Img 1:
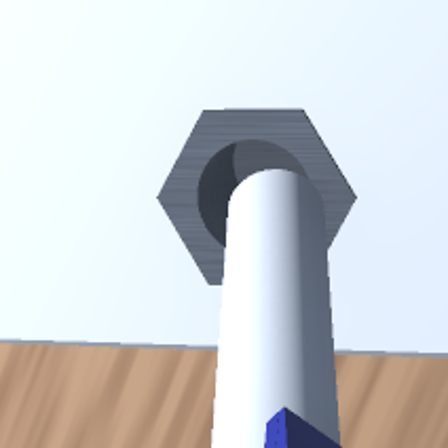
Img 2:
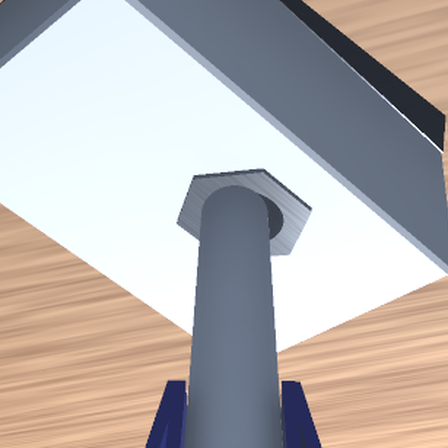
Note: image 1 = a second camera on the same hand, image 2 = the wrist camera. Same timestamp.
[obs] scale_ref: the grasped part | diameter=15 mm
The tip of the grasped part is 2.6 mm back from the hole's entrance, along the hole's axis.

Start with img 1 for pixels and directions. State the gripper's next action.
Tilt the grasped part's tail end 10 degrees to the left and 17 degrees toward the top of the picture, pivoting on its leading end. Move the grasped part 4 mm to the left and 1 mm toward the top of the picture. Then guide it straight in.
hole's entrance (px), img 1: [254, 198]
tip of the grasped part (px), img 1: [276, 212]
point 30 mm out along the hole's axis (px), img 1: [212, 249]
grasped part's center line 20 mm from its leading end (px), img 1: [276, 286]
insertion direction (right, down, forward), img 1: [0.19, -0.03, 0.98]
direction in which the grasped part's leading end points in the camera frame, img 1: [0.01, -0.31, 0.95]
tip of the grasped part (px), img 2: [234, 215]
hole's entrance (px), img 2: [242, 218]
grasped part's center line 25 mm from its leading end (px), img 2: [234, 280]
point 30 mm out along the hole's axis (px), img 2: [228, 331]
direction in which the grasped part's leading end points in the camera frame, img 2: [0.01, -0.31, 0.95]
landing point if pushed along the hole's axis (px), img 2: [235, 206]
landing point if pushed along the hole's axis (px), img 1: [279, 208]
